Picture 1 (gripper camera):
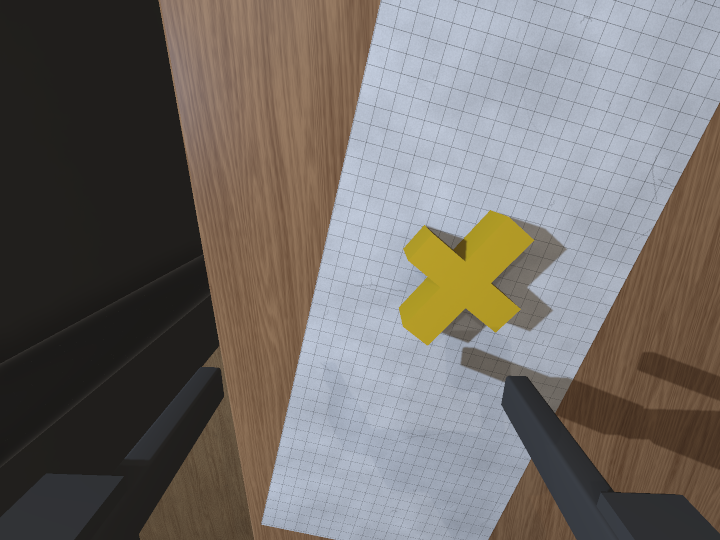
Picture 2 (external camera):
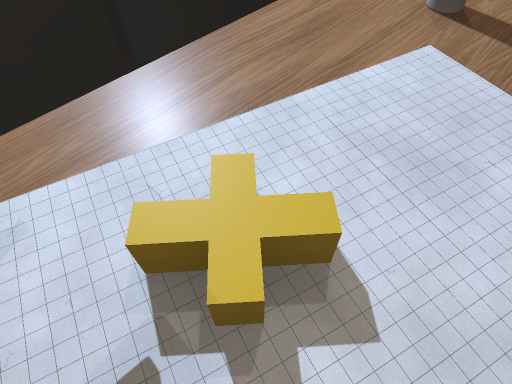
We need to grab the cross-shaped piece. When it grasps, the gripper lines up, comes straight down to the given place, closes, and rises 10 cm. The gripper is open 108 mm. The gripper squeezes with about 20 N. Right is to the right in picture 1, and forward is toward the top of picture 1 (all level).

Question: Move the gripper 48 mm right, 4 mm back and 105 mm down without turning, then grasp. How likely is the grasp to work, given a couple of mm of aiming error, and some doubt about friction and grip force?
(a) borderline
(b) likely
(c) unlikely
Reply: b
